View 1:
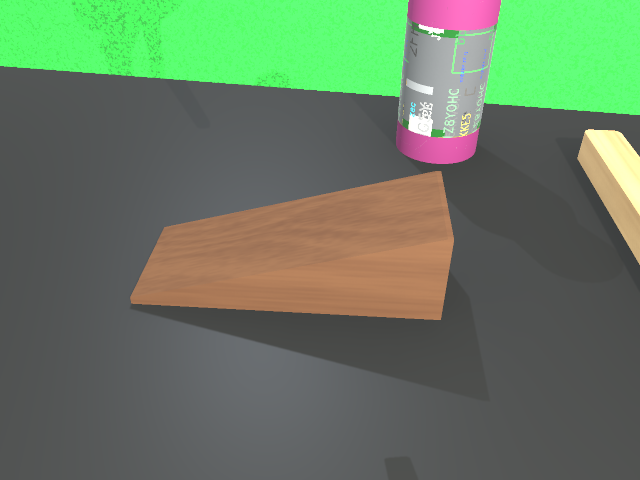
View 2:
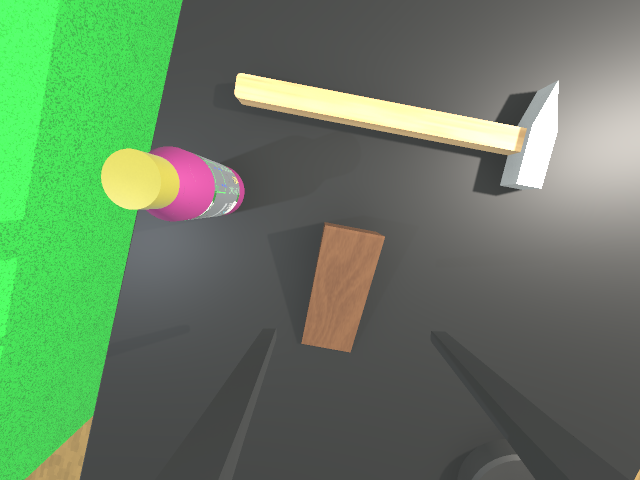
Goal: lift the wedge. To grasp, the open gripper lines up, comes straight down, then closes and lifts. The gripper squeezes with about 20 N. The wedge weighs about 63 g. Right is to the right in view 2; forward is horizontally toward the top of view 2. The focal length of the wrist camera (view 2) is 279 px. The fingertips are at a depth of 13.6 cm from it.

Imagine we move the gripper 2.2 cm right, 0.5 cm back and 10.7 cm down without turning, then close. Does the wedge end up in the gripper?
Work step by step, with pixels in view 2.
Open fingertips: (321, 281) and (407, 283)
Their height above the table: 1.1 cm
Way in: a finger hits the wedge at (321, 282).
Answer: No
